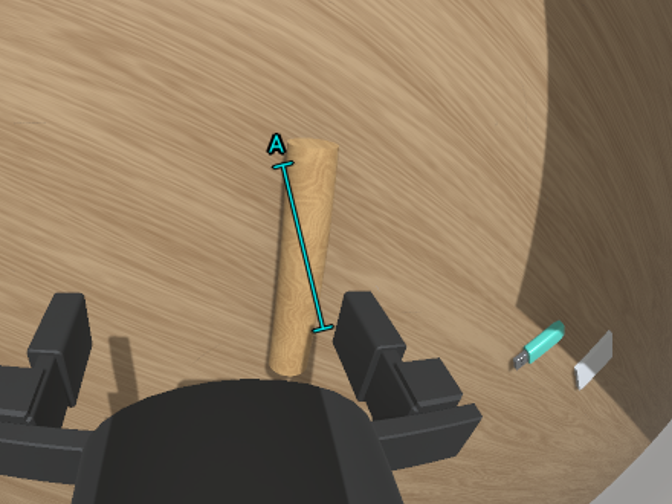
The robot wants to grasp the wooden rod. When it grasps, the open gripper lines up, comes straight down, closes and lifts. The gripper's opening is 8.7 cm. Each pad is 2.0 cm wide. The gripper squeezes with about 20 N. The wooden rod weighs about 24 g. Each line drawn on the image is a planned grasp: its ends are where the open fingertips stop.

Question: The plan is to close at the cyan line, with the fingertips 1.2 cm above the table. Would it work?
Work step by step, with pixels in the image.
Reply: Open fingertips: (282, 165) and (322, 328)
Way in: a finger hits the wooden rod at (313, 158).
Answer: No
